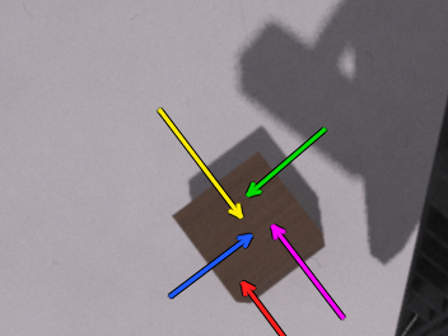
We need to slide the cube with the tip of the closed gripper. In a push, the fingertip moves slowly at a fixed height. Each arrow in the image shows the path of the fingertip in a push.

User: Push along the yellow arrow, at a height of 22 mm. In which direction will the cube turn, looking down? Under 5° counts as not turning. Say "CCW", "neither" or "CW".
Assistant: neither
